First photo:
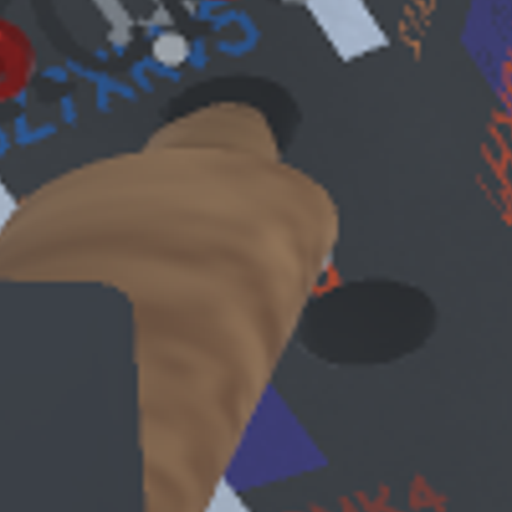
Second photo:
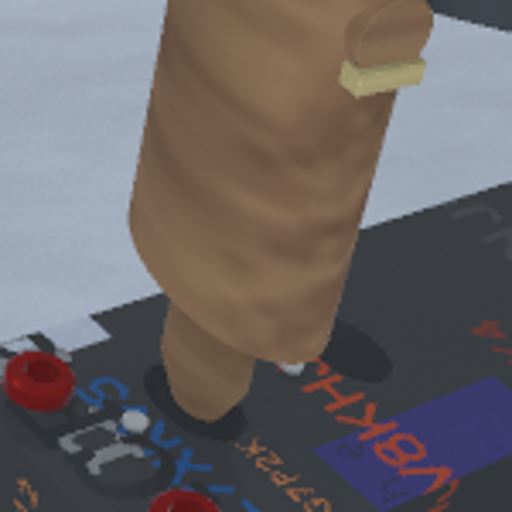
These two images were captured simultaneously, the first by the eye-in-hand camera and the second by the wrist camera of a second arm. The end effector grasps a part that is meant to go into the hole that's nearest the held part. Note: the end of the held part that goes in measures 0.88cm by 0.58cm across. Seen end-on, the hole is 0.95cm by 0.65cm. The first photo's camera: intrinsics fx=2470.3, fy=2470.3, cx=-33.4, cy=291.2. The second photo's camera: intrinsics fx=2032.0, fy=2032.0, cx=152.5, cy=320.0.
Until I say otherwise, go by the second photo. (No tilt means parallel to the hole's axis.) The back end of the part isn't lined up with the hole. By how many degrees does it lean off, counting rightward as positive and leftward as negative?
-3°
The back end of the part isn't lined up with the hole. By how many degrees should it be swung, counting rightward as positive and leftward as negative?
+3°
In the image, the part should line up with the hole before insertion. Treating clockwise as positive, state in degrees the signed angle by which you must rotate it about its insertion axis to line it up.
-10°
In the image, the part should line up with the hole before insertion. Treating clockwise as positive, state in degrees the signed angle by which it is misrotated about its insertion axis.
+10°
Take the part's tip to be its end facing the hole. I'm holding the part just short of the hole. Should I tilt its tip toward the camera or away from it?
Toward the camera.
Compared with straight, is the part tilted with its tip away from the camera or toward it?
It's tilted with its tip away from the camera.
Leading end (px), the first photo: (225, 129)
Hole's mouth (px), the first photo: (226, 126)
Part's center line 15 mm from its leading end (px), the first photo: (147, 263)
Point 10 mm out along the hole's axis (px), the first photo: (186, 225)
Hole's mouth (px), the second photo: (195, 400)
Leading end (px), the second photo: (197, 397)
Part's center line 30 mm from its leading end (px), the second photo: (272, 67)
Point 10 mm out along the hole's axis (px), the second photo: (227, 296)
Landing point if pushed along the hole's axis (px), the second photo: (196, 400)
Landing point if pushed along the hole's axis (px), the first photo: (226, 126)
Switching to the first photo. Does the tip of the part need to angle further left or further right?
Further left
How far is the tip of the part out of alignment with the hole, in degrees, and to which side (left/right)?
5 degrees, right
